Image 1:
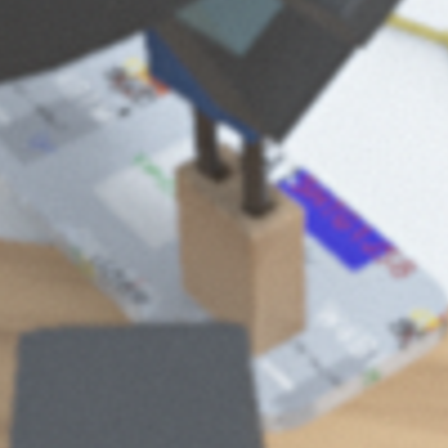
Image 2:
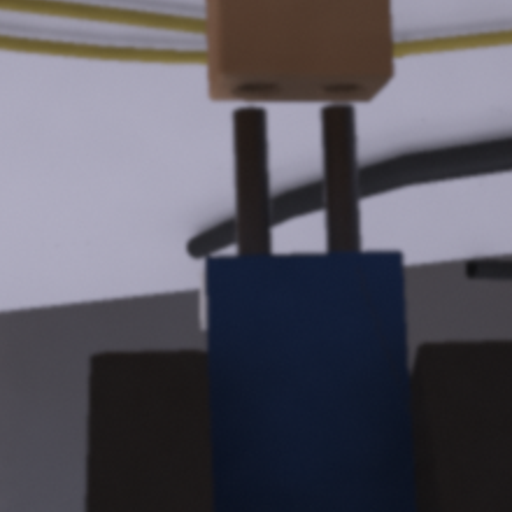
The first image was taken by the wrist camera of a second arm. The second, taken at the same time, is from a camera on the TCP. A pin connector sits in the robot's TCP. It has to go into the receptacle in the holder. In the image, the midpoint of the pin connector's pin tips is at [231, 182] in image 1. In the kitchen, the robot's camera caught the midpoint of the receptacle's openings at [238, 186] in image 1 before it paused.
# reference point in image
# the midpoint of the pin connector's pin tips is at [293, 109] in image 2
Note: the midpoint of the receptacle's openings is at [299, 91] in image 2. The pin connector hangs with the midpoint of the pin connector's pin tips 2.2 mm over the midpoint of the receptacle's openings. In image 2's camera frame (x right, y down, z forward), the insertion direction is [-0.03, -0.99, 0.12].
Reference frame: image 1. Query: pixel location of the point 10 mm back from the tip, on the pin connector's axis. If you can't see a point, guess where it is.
[228, 118]

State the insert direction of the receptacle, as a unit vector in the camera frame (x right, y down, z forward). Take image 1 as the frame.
[-0.01, 0.72, 0.69]

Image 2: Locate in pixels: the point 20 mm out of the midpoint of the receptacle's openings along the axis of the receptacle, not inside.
[307, 306]

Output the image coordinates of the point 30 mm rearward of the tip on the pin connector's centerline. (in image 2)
[307, 442]

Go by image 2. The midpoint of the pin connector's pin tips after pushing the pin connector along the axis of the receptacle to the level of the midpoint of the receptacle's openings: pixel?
[292, 86]

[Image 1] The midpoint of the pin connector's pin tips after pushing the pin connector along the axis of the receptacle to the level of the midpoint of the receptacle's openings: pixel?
[232, 196]

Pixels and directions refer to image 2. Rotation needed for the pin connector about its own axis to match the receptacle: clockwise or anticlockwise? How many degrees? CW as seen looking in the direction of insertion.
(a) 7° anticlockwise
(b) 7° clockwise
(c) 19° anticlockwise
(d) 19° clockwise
b

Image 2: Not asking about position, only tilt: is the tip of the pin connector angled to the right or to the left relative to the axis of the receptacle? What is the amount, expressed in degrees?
0°

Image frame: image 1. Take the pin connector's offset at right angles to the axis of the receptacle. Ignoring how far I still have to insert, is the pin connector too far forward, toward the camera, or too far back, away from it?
It's too far forward.

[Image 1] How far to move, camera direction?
1.7 mm away from the camera.
